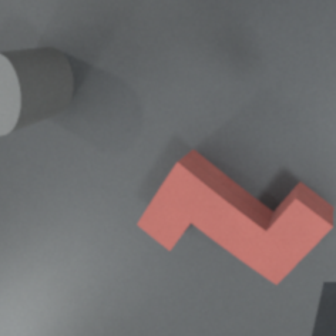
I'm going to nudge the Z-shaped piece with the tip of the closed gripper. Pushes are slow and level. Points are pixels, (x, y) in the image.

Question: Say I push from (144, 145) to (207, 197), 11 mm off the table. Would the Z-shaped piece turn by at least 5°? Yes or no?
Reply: No
